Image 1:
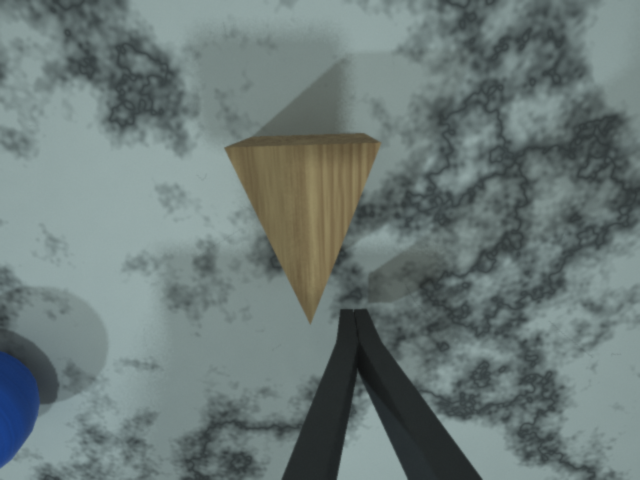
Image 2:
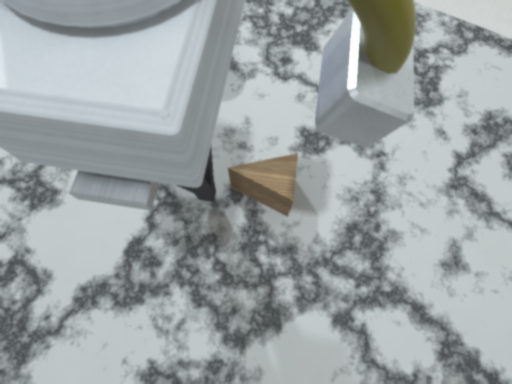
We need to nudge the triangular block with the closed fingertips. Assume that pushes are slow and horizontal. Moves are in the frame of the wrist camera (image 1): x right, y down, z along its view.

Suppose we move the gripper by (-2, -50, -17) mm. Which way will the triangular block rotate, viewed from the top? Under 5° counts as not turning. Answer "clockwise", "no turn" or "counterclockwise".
counterclockwise

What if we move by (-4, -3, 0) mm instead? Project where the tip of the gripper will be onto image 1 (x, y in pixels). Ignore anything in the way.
(342, 315)
